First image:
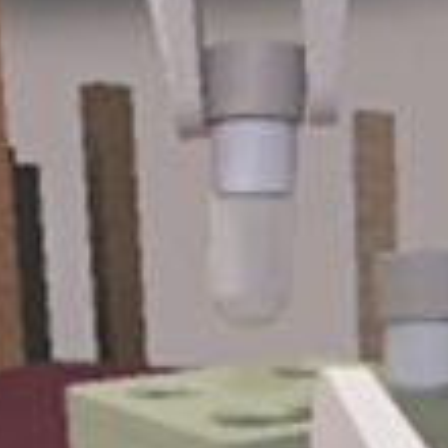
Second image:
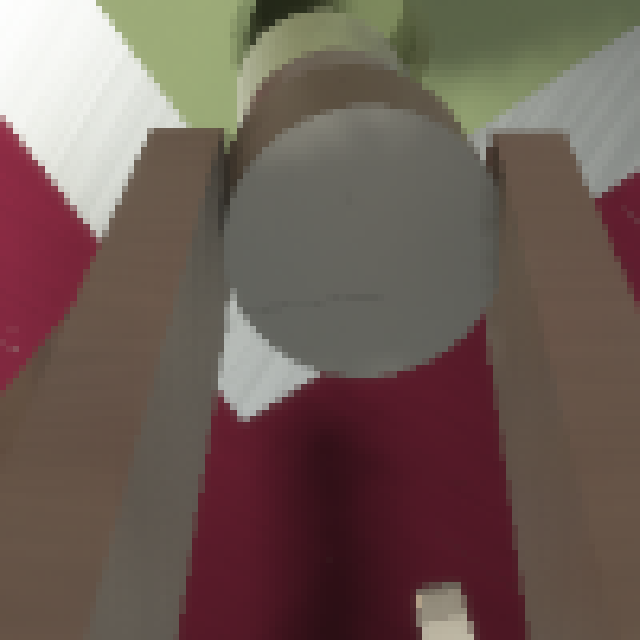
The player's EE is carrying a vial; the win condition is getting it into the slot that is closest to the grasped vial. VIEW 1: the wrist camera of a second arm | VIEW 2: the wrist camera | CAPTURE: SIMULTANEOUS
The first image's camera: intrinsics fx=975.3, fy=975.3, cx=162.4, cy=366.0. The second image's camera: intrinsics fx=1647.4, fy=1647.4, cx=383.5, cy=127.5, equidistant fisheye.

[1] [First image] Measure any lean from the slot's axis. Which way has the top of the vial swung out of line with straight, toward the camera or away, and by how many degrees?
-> Away from the camera, 3°
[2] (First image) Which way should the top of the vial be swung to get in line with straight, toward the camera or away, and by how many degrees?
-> Toward the camera, 3°
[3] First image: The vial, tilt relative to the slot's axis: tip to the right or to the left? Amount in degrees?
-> 4° left
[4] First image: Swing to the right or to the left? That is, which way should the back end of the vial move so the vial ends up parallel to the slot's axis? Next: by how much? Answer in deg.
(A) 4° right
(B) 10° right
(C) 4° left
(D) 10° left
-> C
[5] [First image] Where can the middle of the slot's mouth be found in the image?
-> (262, 415)
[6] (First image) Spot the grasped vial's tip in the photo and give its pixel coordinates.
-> (250, 328)
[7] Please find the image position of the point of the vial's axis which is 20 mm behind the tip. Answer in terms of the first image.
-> (252, 219)
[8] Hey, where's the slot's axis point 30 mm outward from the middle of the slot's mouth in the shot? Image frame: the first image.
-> (256, 253)
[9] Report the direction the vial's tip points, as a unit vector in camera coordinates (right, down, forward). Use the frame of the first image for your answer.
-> [-0.01, 1.00, 0.09]
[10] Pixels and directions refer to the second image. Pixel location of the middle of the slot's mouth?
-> (331, 42)
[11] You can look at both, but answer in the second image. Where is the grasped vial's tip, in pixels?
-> (316, 77)
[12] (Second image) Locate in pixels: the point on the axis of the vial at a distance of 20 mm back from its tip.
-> (332, 130)
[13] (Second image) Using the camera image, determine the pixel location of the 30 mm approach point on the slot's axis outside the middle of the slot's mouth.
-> (335, 129)
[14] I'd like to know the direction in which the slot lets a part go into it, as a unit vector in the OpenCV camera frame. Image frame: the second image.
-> [-0.04, -0.30, 0.95]
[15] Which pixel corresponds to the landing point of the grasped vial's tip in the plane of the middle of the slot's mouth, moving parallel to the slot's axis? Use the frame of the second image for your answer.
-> (315, 34)
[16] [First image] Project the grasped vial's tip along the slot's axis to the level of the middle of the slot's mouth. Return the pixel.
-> (254, 415)
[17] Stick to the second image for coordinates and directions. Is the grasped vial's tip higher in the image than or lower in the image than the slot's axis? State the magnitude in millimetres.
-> 0.8 mm higher
